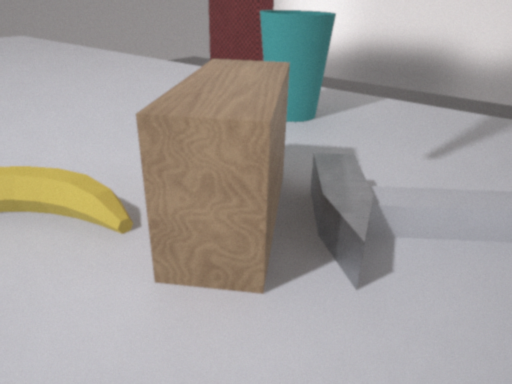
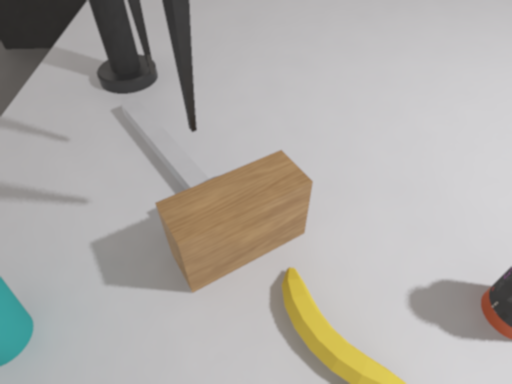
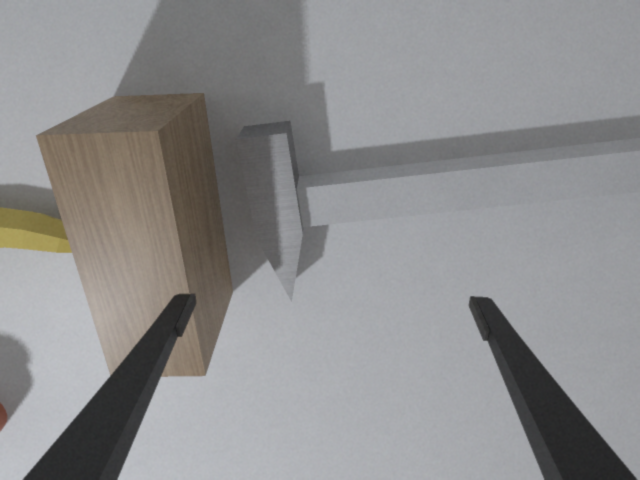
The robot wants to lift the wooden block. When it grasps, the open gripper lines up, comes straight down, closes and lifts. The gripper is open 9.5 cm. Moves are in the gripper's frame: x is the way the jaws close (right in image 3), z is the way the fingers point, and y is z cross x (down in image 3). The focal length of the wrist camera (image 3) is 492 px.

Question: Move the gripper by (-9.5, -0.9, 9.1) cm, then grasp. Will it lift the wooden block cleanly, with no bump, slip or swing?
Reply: Yes.

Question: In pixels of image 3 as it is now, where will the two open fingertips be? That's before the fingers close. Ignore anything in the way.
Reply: (55, 181) and (239, 182)

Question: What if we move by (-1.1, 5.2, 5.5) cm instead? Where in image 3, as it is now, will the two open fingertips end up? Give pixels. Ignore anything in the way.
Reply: (215, 322) and (406, 324)

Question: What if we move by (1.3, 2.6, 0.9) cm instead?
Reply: (243, 341) and (488, 345)

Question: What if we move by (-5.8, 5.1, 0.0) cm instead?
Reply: (68, 402) and (304, 405)

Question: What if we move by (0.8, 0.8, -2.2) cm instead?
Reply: (208, 357) and (509, 361)
